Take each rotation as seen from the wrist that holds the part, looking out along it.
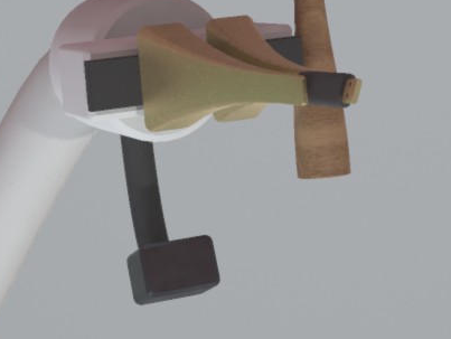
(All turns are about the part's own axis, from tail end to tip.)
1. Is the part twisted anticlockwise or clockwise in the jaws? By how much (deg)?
Anticlockwise, 23 degrees
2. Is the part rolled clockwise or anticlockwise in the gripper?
Anticlockwise
